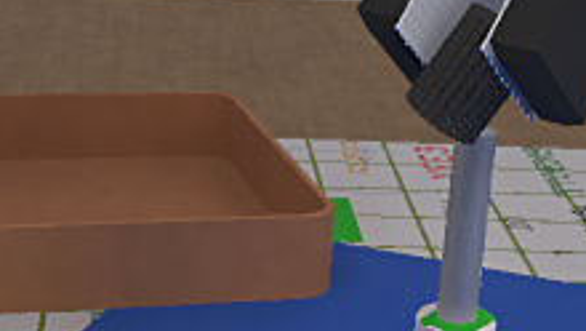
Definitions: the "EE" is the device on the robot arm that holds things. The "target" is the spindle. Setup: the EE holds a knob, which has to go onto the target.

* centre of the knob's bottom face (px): (439, 118)
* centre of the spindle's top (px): (476, 130)
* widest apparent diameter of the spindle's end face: 42 px
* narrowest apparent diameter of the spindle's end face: 11 px
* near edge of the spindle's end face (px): (476, 136)
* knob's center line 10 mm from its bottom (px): (472, 74)
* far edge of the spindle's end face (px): (476, 125)
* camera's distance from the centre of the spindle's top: 29.1 cm
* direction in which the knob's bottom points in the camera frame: [-0.56, 0.74, 0.37]
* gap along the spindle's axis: 4 mm
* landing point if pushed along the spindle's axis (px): (437, 140)
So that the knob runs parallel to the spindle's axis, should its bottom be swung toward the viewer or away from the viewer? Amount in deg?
toward, 0.3°
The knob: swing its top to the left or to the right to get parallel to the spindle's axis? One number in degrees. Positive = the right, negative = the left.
-30.5
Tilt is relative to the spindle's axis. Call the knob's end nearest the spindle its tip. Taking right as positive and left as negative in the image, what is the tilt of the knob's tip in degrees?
-30.5°
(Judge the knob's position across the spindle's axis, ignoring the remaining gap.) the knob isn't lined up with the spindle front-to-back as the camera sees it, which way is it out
forward, toward the camera
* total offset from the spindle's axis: 11 mm
